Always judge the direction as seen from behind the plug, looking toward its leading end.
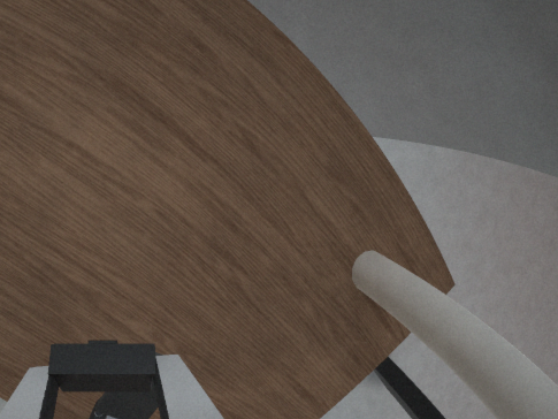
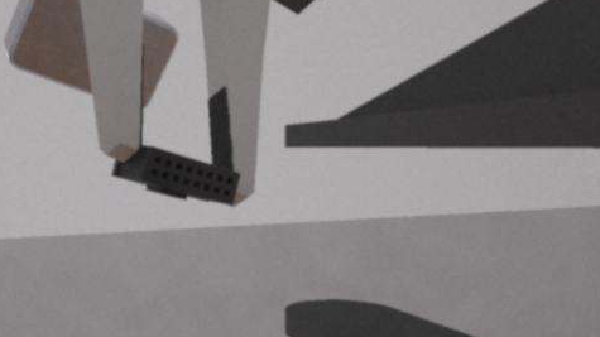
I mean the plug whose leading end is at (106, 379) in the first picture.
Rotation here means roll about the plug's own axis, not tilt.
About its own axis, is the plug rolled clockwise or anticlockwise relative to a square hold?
clockwise
